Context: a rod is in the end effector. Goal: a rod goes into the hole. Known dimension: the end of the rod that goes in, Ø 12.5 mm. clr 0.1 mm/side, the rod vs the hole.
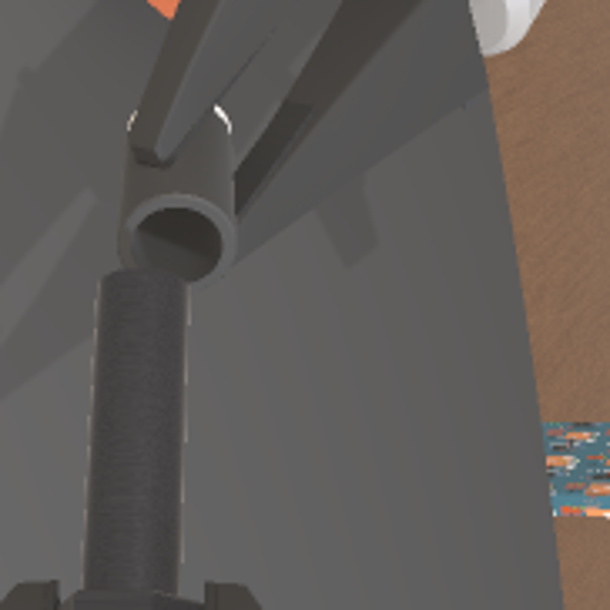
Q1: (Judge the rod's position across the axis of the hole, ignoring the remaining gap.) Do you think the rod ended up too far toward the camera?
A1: No
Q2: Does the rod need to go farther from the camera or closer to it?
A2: Closer to the camera, by 2 mm.
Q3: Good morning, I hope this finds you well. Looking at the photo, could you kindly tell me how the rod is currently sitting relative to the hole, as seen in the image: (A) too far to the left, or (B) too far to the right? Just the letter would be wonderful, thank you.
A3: A
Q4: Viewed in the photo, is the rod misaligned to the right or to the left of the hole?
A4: Left
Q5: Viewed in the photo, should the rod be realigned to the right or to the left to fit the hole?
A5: Right
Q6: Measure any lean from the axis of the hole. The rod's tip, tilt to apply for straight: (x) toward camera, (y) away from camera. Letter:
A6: y
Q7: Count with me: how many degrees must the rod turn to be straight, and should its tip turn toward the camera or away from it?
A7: 30 degrees, away from the camera.
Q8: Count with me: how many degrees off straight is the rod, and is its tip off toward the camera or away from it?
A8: 30 degrees, toward the camera.
